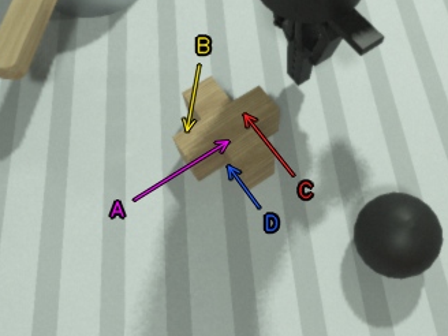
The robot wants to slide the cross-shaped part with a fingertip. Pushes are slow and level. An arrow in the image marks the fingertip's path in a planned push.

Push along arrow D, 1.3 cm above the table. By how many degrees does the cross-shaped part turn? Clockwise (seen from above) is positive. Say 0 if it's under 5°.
9
